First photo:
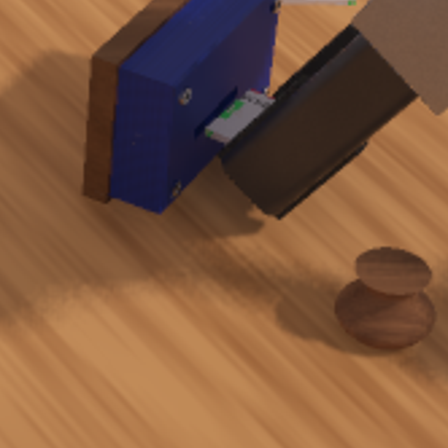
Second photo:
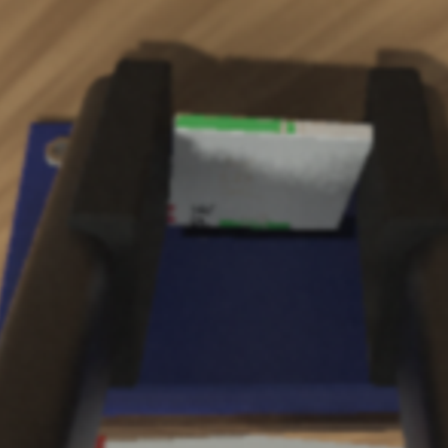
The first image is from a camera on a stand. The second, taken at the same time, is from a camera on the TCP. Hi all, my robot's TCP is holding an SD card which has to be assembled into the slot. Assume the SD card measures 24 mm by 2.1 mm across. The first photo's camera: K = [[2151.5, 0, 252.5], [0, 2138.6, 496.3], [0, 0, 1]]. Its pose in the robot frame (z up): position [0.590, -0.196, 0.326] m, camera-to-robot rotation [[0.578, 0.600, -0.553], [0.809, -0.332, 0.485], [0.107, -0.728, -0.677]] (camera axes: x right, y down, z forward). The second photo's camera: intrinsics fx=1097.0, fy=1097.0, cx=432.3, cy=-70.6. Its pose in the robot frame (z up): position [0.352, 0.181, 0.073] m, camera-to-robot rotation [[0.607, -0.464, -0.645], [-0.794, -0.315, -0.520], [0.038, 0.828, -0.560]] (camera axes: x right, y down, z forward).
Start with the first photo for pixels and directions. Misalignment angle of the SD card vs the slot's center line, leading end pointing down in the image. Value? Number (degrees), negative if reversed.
-3

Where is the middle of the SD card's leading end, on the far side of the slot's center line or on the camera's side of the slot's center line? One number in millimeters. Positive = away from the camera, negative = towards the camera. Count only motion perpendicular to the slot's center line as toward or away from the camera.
2

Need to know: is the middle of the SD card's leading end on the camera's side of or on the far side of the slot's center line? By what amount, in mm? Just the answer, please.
2 mm to the far side

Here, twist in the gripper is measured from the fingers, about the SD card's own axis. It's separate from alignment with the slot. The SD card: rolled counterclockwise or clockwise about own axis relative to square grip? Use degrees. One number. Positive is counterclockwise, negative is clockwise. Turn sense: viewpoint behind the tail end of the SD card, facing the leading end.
0
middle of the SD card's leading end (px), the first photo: [227, 111]
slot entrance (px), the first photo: [216, 112]
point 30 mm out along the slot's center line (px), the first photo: [320, 149]
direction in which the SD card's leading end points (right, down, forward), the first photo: [-0.86, -0.41, 0.29]
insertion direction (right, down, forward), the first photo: [-0.90, -0.36, 0.25]
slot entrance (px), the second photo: [270, 226]
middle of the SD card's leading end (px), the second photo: [253, 219]
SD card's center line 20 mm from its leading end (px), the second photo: [266, 165]
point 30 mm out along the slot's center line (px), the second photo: [276, 144]
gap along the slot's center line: 2 mm
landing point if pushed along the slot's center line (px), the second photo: [253, 224]
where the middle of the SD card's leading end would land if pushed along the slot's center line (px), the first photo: [220, 108]
